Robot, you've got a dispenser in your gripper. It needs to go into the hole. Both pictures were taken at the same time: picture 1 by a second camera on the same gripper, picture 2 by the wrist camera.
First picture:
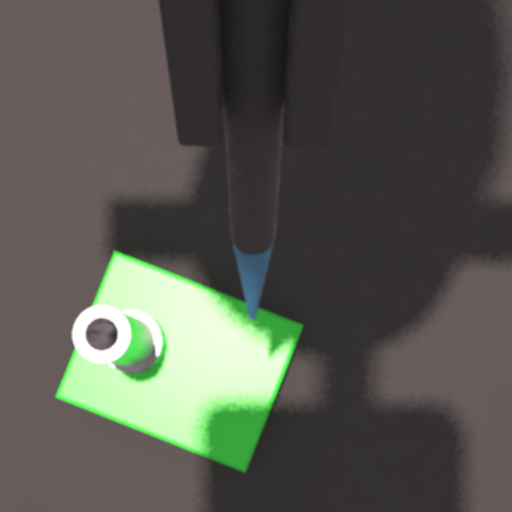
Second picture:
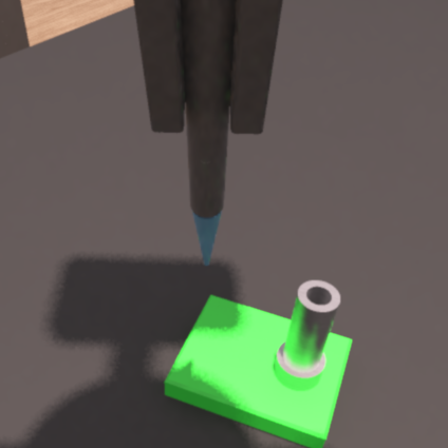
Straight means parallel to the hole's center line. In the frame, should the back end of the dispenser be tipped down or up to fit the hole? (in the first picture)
down
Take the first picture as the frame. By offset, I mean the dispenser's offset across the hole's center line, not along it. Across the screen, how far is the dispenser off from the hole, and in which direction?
34.5 mm to the right
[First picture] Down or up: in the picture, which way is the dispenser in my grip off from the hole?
up
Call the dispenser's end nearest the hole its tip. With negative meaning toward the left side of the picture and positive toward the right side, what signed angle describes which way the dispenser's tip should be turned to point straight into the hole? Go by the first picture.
+2°
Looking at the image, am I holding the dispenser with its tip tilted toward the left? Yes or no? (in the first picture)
Yes
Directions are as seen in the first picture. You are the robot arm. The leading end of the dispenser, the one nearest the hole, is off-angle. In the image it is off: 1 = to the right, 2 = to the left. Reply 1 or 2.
2
